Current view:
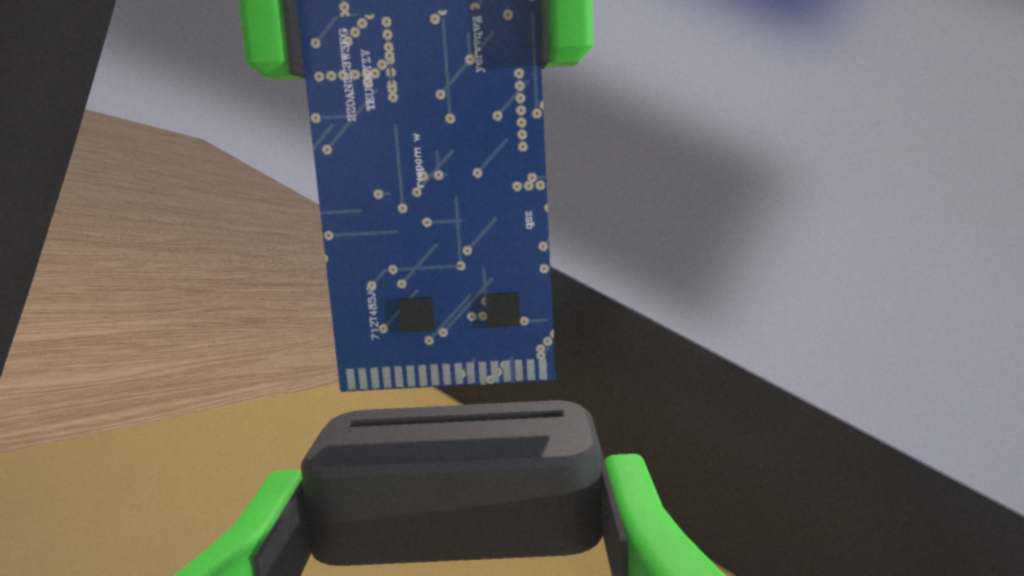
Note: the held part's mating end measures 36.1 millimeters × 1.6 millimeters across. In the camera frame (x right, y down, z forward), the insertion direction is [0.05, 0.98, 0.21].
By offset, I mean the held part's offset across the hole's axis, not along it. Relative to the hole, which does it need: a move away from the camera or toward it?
away
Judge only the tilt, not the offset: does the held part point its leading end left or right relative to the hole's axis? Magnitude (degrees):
0 deg
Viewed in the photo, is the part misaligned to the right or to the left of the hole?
Left
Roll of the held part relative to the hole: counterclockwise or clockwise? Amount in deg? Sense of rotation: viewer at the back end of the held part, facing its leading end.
0 deg
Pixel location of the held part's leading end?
(448, 385)
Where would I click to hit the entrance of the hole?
(455, 418)
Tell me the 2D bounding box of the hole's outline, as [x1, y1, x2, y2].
[347, 410, 562, 426]
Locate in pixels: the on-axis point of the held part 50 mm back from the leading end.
(423, 76)
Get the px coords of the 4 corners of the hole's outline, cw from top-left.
(351, 420), (561, 410), (562, 416), (347, 426)
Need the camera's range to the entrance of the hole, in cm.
12.8 cm
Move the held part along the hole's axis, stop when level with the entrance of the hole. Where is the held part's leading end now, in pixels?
(451, 425)
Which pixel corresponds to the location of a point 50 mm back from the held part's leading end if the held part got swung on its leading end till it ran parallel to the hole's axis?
(425, 76)
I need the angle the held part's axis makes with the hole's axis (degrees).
0 deg
